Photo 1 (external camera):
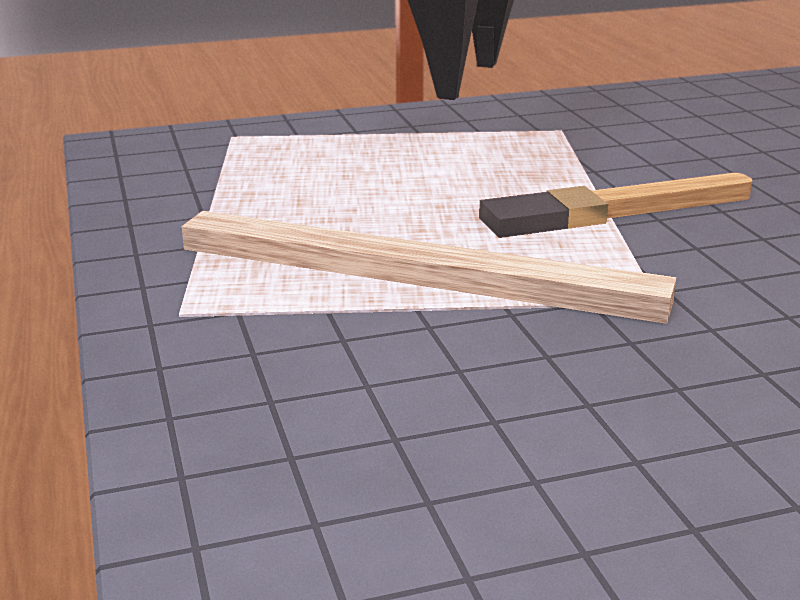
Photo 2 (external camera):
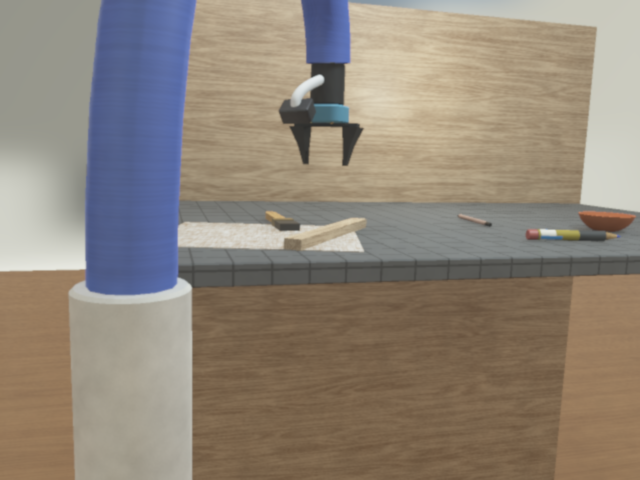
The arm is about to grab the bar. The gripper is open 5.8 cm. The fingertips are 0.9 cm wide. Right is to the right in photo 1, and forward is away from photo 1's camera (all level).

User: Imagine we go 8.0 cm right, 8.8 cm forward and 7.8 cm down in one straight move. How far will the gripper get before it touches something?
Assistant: All the way
